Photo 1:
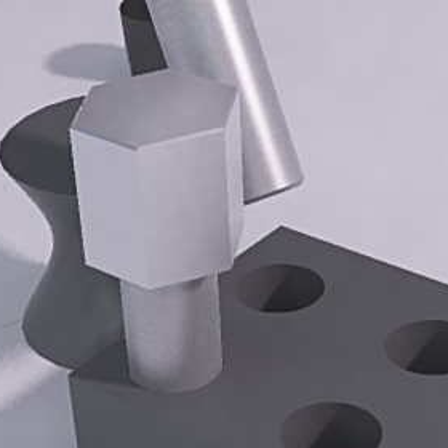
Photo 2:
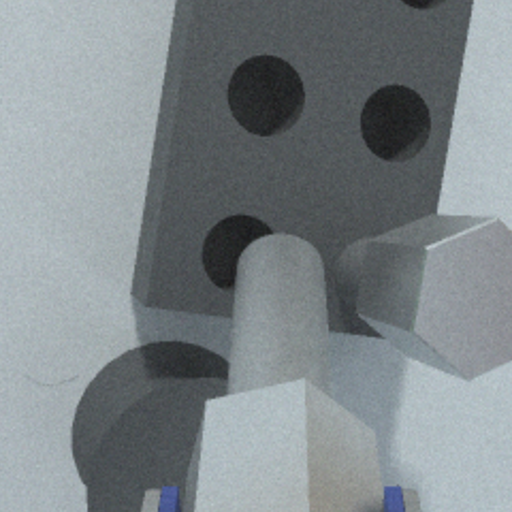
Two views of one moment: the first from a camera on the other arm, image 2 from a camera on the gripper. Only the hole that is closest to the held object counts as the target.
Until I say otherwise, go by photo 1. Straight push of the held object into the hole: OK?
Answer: No. Swing the held object's rear end 17 deg to the right and 28 deg nearer to the camera, pivoting on its tip. Move the held object 3.1 mm to the right and 1.9 mm further from the camera. Then push it straight in.
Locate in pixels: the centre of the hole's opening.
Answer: [279, 288]
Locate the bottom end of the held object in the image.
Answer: [261, 198]
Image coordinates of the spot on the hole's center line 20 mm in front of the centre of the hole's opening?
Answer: [277, 205]
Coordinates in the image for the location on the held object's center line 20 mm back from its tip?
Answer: [230, 103]
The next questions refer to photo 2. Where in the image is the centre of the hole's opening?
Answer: [241, 254]
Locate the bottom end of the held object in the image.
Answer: [280, 269]
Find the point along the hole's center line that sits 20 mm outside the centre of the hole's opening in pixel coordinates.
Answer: [263, 260]
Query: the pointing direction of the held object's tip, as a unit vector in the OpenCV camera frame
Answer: [0.00, -0.55, 0.83]
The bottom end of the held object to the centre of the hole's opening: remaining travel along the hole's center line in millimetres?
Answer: 22.8 mm
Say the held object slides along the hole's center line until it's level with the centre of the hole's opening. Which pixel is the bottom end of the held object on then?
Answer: [253, 261]
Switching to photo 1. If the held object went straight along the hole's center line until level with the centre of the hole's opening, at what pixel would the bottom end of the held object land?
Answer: [264, 293]
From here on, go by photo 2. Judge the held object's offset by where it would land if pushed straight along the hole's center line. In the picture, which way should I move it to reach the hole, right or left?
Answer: left
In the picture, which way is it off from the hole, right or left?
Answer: right
